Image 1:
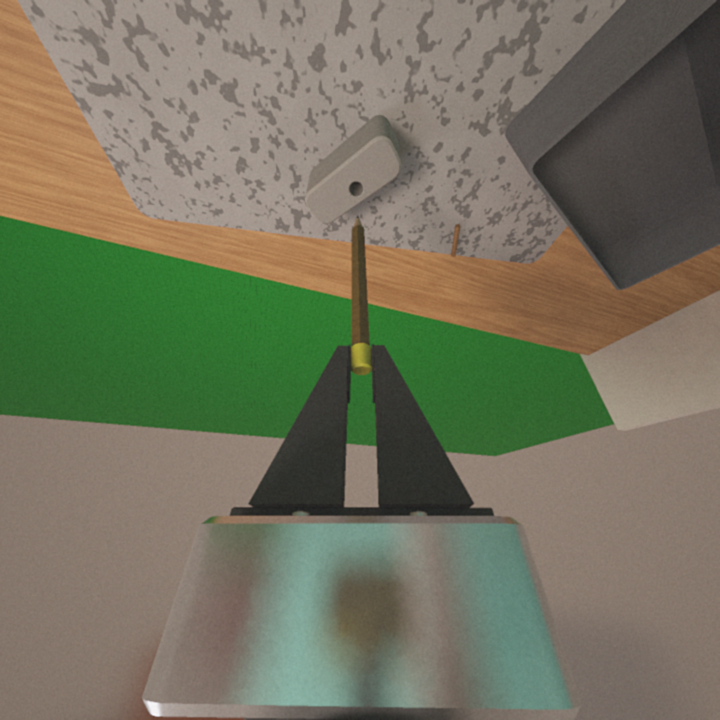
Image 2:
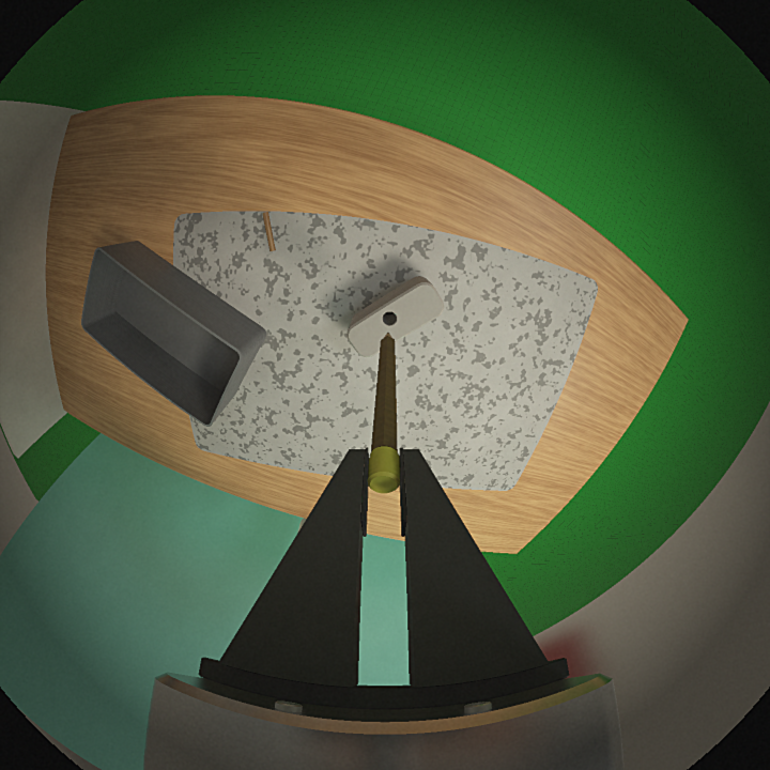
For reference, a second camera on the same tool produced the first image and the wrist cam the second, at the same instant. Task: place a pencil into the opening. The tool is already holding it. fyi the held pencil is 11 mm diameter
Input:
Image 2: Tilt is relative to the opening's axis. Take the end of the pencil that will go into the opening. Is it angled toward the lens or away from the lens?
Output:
Toward the lens

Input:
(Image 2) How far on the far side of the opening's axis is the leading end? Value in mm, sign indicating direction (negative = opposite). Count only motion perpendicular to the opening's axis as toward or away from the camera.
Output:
-0.2

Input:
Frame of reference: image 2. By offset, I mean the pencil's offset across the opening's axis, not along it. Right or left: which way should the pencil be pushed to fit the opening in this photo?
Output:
It should be pushed to the right.

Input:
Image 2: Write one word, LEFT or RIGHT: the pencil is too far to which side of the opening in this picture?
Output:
LEFT
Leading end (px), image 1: (357, 216)
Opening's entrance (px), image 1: (356, 189)
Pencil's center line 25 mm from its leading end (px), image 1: (358, 234)
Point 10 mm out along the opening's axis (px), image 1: (356, 195)
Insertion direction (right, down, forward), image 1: [0.00, -0.86, 0.51]
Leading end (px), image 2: (388, 332)
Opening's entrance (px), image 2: (389, 318)
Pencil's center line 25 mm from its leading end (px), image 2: (387, 345)
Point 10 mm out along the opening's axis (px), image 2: (389, 321)
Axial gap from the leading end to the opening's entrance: 40.3 mm
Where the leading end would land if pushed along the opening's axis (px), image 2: (387, 318)
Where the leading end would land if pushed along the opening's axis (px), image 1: (358, 189)
